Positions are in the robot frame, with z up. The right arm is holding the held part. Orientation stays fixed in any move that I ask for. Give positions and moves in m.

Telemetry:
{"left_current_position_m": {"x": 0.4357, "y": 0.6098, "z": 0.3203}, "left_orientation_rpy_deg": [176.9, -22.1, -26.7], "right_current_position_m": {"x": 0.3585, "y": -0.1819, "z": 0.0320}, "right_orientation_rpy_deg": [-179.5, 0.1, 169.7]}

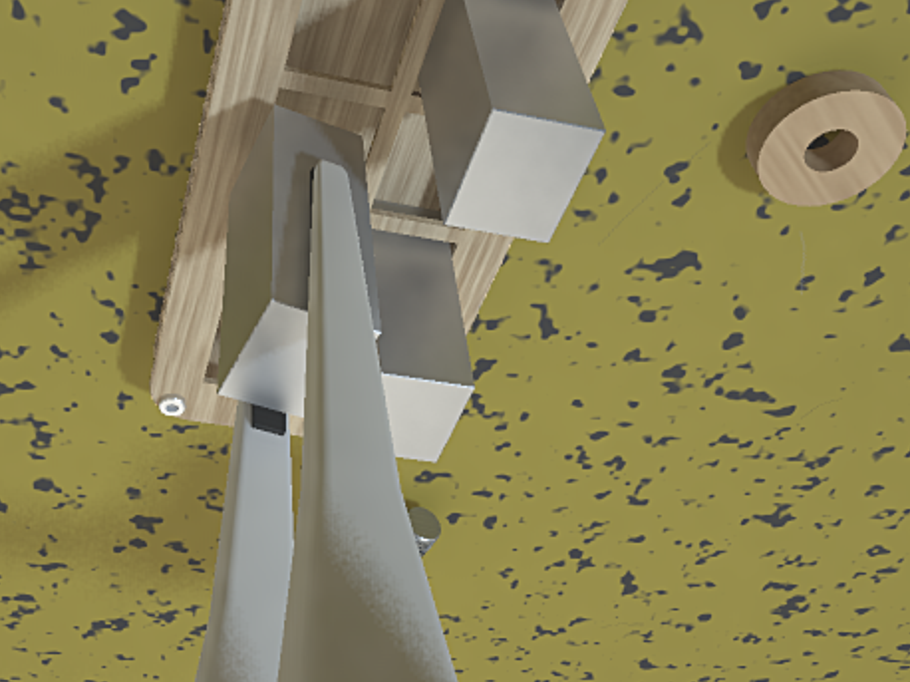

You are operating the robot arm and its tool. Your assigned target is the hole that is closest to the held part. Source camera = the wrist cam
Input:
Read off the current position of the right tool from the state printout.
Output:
{"x": 0.3585, "y": -0.1819, "z": 0.0320}
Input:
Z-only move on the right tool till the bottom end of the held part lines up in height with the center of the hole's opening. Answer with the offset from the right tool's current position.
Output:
{"x": 0.0000, "y": 0.0000, "z": -0.0051}
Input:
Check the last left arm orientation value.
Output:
[176.9, -22.1, -26.7]
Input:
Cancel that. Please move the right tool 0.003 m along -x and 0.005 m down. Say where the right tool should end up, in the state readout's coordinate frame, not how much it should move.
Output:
{"x": 0.3555, "y": -0.1819, "z": 0.0270}
